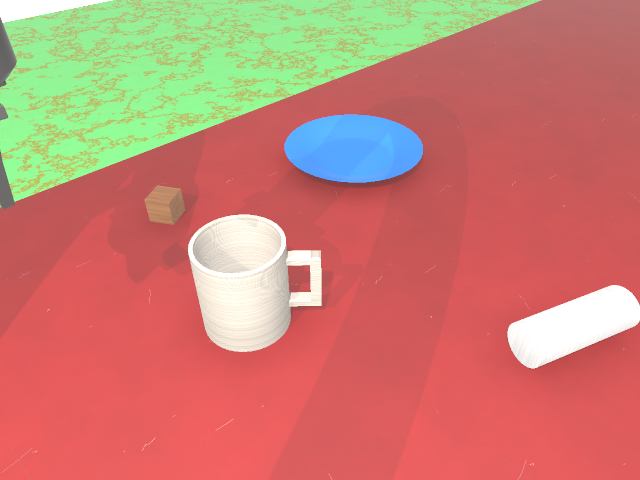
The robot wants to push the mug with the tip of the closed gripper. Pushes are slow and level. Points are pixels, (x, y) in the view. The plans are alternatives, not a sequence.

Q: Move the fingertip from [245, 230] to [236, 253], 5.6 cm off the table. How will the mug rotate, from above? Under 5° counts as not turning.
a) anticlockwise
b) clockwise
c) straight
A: a

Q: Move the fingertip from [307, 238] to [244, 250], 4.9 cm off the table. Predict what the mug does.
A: It slides, and turns counterclockwise by about 20° (seen from above).
